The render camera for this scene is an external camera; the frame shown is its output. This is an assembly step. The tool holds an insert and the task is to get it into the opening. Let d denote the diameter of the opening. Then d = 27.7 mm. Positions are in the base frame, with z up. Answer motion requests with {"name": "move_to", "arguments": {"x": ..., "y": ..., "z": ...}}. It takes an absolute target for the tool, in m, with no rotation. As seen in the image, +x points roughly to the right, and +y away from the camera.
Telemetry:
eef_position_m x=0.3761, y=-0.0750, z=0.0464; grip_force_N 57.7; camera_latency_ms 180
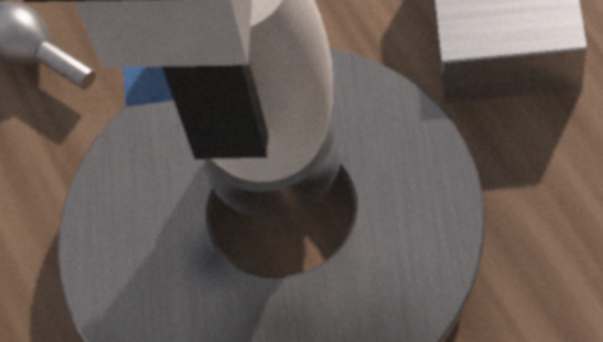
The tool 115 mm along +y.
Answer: {"name": "move_to", "arguments": {"x": 0.3761, "y": 0.0400, "z": 0.0464}}
